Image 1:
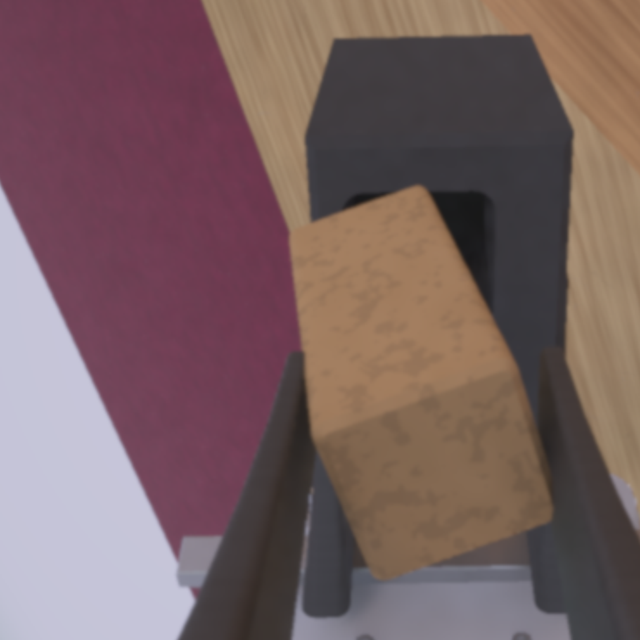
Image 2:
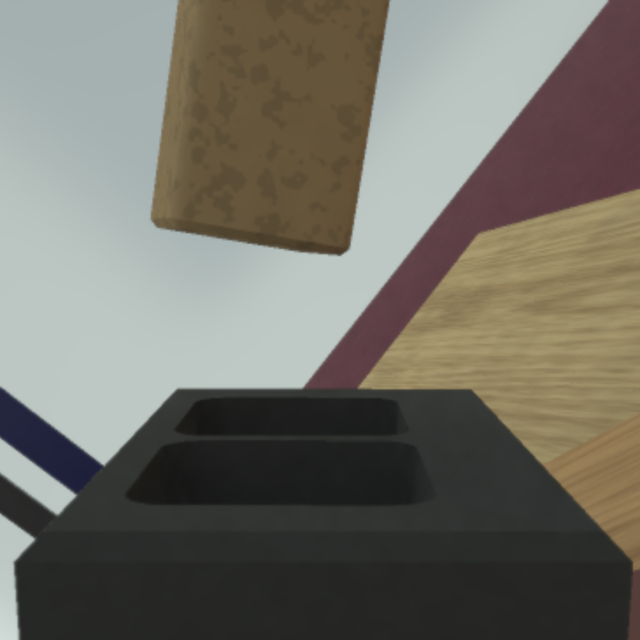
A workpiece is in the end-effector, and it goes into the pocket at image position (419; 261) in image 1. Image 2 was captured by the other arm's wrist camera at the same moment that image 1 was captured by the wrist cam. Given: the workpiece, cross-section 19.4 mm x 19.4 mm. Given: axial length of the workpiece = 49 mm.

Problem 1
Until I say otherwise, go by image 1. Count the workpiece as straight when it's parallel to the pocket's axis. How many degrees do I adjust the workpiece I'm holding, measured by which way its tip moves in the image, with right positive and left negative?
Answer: 8.9°

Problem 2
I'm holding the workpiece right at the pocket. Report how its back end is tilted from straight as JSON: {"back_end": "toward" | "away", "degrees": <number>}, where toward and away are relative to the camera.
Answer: {"back_end": "toward", "degrees": 2.9}

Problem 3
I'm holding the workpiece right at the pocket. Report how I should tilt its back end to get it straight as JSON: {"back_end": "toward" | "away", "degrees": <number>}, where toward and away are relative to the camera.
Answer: {"back_end": "away", "degrees": 2.9}

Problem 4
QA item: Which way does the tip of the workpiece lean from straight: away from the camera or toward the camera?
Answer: The tip leans 2.9° away from the camera.

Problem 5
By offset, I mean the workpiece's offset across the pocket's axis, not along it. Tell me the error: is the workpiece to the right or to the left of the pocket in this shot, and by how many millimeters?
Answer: To the left, 6.1 millimeters

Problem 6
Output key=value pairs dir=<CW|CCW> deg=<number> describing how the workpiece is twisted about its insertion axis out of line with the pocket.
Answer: dir=CCW deg=16.1

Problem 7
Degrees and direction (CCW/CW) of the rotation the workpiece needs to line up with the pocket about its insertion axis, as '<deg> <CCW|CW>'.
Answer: 16.1 CW

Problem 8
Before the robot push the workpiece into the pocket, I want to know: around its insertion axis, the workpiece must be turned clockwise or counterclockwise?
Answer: Clockwise

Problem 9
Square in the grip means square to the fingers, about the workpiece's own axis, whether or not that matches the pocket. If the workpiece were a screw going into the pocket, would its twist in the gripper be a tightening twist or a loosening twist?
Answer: It would be a loosening twist of 16.3 degrees.

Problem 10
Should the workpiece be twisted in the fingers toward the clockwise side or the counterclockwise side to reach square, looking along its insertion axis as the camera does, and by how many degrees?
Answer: the clockwise side, 16.3 degrees

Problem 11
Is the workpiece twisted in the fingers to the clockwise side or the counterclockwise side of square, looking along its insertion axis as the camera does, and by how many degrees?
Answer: the counterclockwise side, 16.3 degrees

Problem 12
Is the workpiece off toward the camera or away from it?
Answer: toward

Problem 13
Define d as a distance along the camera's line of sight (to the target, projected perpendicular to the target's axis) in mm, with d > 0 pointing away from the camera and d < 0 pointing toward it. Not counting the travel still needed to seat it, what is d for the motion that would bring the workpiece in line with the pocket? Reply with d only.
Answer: 7.7

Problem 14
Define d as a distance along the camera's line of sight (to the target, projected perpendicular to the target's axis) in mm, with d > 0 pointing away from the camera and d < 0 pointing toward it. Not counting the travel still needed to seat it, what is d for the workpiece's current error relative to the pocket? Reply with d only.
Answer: -7.7
